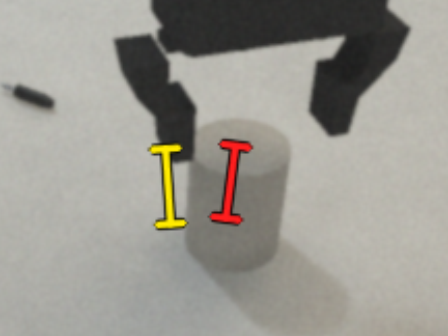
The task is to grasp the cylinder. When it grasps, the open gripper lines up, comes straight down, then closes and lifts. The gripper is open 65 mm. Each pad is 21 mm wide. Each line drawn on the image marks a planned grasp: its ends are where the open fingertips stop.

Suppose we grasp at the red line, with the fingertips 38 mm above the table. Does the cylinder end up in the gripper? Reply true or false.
true
